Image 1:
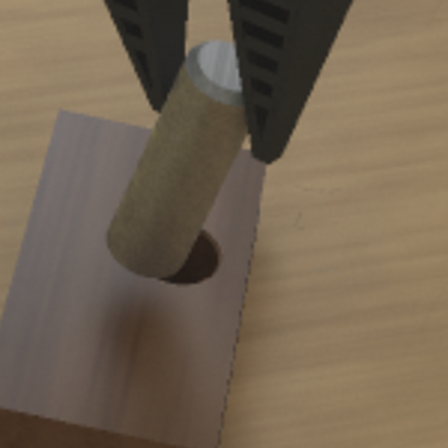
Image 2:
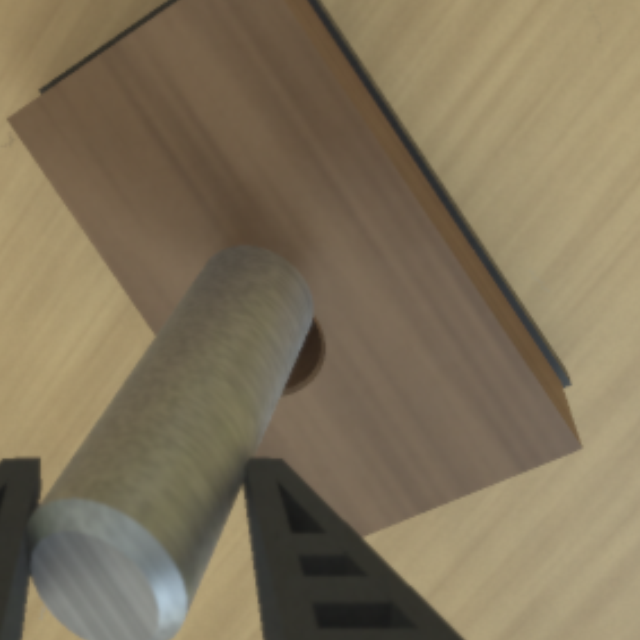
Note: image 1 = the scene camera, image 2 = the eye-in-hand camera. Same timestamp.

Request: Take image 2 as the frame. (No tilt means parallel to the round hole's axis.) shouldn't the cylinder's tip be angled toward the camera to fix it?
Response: no

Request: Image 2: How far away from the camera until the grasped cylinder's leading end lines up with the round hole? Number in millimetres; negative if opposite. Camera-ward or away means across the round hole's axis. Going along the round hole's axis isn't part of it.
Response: 12.7

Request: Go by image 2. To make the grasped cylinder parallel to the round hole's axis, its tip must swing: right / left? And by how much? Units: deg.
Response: left, 6.6°

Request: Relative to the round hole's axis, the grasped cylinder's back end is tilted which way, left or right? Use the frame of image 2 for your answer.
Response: left
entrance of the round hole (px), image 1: (178, 252)
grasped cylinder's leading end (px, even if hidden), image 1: (143, 251)
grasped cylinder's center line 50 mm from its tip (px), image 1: (219, 91)
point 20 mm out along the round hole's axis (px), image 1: (192, 187)
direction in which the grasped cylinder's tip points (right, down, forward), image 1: [-0.30, 0.65, 0.70]
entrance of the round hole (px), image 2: (264, 342)
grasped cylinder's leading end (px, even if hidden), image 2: (258, 292)
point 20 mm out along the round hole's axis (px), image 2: (246, 411)
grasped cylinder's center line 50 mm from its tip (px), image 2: (123, 536)
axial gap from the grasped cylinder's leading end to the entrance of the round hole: 8.8 mm
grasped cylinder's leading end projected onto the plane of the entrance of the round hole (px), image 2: (265, 268)
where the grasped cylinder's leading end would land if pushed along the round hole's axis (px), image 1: (137, 279)
